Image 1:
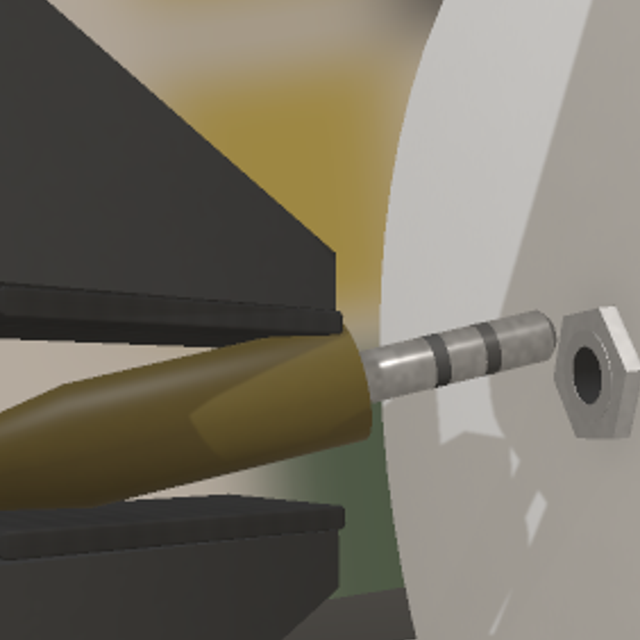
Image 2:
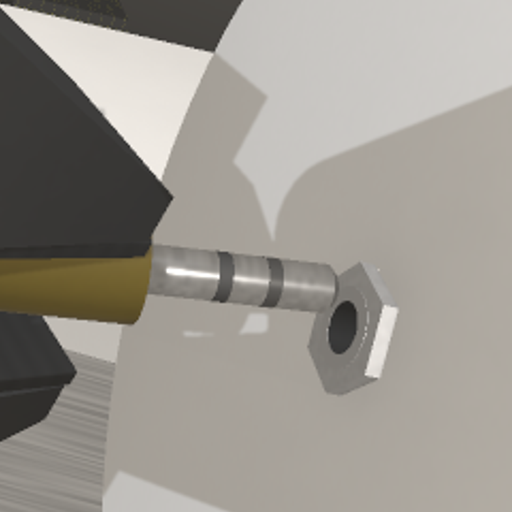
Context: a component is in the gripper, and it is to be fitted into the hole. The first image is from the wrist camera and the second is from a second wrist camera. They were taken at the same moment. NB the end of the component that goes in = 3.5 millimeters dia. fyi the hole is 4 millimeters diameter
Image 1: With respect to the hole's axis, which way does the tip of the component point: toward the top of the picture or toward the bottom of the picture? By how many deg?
up, 7 deg
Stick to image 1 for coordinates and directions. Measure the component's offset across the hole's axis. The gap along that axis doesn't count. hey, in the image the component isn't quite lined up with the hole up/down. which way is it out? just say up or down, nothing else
up
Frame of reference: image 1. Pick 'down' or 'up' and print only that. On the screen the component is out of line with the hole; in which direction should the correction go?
down
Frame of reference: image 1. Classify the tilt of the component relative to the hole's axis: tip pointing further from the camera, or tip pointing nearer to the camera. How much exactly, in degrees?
0 deg
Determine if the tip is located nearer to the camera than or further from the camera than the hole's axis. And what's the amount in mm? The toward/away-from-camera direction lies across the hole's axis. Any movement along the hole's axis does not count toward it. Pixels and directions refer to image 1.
nearer, 0.1 mm
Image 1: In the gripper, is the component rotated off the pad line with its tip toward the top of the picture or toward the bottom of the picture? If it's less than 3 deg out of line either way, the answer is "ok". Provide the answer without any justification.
up
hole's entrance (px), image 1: (587, 375)
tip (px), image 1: (547, 333)
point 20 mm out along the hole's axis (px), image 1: (299, 408)
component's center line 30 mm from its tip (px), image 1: (109, 438)
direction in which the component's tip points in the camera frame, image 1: [0.96, -0.23, 0.13]
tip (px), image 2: (331, 289)
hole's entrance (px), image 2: (342, 327)
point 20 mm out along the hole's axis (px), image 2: (82, 271)
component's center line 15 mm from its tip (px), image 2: (123, 265)
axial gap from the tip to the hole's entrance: 2.6 mm
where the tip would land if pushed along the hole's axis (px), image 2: (363, 296)
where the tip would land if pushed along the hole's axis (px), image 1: (583, 330)
